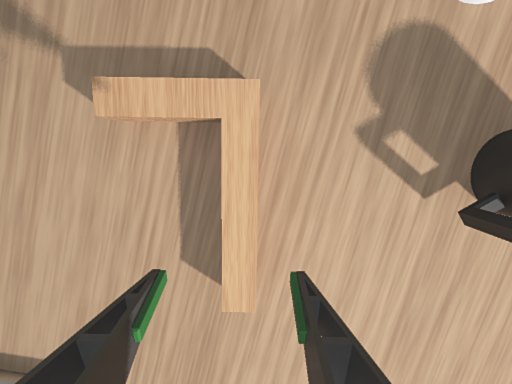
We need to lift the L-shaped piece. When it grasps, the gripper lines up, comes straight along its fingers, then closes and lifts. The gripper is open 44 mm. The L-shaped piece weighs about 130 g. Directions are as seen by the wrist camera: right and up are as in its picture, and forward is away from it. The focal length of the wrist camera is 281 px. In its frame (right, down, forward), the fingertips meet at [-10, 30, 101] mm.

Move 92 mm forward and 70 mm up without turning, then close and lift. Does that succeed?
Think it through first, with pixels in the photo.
Open fingertips: [210, 133] and [274, 134]
Their height above the table: 28 mm
Way in: clear.
The fingers overlap it by 6 mm from their tips.
Width at the pads: 24 mm
Once gripped, the pads press on it head-on.
Weight: about 130 g
Center of mass: [216, 166]
The pads can hold that.
Answer: Yes
